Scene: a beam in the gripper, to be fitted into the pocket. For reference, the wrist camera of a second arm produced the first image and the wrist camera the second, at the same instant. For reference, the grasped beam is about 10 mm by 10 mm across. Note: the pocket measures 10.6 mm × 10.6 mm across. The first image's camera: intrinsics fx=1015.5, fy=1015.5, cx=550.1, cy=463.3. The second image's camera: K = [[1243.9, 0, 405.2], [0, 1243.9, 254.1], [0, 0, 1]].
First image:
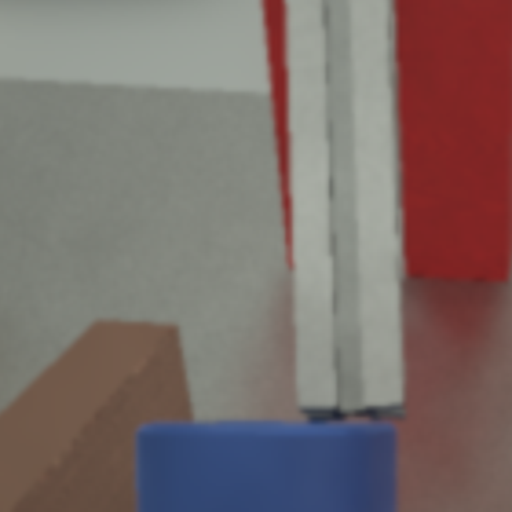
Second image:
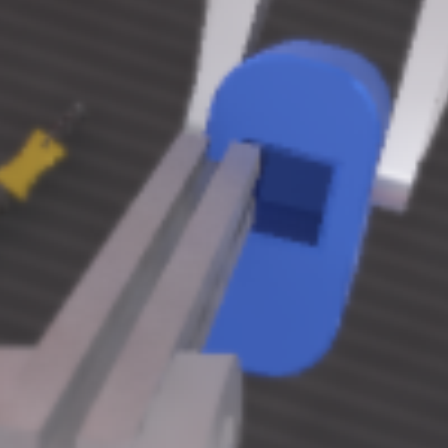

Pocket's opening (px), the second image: (283, 198)
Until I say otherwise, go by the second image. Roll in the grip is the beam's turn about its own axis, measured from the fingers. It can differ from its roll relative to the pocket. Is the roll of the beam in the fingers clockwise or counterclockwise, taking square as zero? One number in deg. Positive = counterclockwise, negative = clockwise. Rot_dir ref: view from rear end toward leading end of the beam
-8
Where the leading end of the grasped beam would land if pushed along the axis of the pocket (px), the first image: (354, 424)
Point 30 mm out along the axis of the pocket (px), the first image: (272, 125)
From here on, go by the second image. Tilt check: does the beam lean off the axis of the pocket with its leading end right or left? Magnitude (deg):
Left, 1°
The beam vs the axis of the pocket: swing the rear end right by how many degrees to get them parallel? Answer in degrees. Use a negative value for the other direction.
-1
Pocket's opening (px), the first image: (273, 423)
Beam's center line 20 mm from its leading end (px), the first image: (348, 222)
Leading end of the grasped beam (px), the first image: (354, 413)
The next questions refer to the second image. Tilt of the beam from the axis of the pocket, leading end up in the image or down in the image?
Up
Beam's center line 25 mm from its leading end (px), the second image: (177, 254)
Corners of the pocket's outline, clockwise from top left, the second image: (249, 147), (333, 166), (315, 248), (233, 228)
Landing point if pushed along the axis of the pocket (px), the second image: (218, 176)
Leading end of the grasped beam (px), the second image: (216, 178)
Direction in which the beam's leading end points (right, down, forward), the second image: [0.02, -0.37, 0.93]
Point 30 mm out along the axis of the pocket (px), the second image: (241, 254)
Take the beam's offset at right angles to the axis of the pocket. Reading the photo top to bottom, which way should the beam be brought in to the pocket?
Toward the bottom
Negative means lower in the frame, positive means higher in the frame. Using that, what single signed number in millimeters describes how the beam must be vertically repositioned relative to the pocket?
-3 mm
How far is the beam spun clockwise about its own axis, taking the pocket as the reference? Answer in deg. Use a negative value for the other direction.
-4
